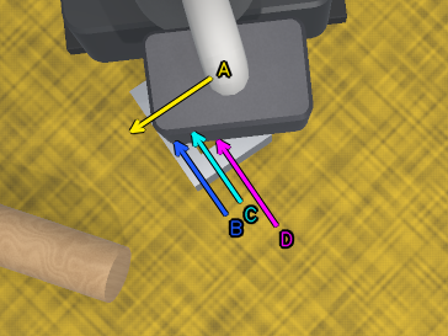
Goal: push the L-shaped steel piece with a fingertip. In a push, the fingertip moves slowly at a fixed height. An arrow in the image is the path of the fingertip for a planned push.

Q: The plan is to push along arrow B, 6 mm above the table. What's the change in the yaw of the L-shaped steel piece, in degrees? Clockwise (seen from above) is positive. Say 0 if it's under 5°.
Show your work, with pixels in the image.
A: The push goes from (225, 214) to (176, 143).
In the image, it goes mostly up.
The center of mass is at (197, 140).
The push's line passes left of the center of mass.
Pushing up, left of the center of mass, turns it clockwise.
Answer: 37
